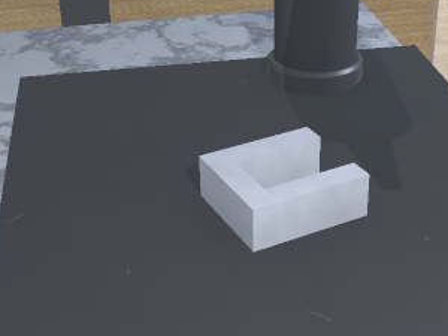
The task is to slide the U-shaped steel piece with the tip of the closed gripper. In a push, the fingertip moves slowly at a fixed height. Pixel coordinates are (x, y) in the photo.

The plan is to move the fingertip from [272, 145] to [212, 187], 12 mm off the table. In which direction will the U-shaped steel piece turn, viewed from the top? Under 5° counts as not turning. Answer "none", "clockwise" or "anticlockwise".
anticlockwise
